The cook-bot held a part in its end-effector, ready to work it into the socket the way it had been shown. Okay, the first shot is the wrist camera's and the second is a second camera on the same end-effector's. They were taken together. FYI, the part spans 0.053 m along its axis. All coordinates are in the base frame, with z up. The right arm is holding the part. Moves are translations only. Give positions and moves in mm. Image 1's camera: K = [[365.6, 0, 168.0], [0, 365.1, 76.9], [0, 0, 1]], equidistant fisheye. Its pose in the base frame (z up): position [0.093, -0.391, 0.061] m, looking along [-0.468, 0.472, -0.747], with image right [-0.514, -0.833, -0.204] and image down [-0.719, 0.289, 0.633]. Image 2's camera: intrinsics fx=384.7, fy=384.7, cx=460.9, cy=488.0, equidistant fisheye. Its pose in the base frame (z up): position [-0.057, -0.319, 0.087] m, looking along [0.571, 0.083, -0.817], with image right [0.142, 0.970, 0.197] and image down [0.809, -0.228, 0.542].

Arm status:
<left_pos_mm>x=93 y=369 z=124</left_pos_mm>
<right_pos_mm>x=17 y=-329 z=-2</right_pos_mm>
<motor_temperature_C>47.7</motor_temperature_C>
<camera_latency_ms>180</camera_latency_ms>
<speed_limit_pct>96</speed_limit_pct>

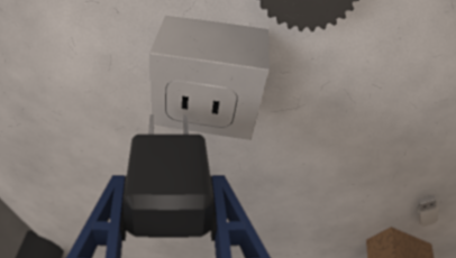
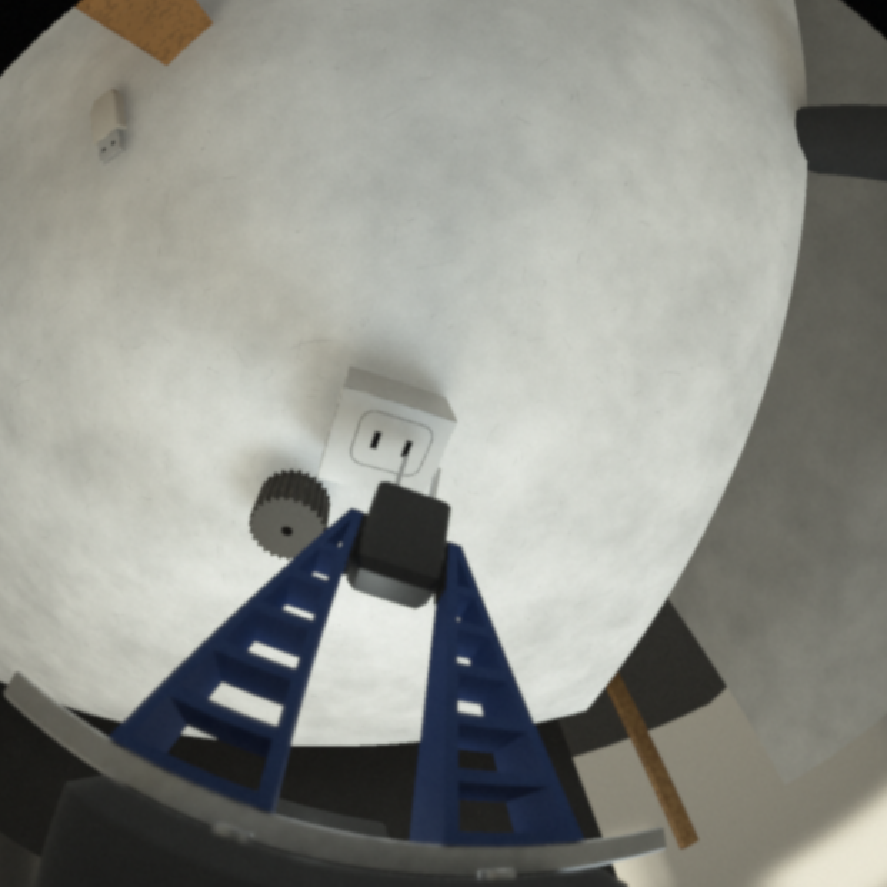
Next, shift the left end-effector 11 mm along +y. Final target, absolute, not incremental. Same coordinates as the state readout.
x=93 y=380 z=124
